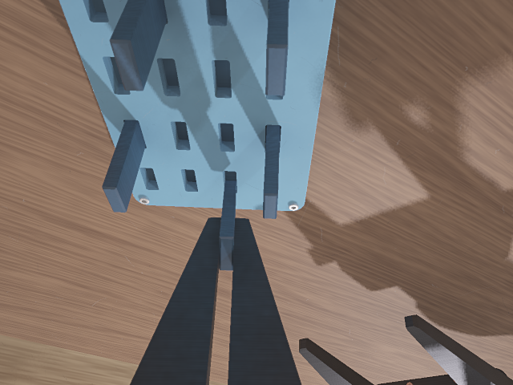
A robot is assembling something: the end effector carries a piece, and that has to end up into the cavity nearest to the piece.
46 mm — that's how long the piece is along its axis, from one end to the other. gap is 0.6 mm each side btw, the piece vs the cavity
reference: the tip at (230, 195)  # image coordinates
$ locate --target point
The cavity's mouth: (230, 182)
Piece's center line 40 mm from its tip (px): (227, 245)
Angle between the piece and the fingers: 0 degrees
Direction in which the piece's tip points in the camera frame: [-0.02, -0.48, 0.87]
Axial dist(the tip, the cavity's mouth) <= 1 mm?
No
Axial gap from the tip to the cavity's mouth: 7.7 mm
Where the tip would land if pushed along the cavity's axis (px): (231, 182)
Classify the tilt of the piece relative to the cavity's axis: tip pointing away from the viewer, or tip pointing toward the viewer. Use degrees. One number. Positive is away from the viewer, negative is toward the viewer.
24
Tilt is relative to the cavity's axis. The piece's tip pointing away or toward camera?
away
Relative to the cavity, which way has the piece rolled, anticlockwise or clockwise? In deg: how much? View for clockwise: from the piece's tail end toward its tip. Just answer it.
Clockwise, 2 degrees
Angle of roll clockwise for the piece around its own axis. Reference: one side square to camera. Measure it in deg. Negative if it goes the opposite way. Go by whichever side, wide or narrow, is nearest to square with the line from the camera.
-2
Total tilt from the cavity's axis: 24 degrees
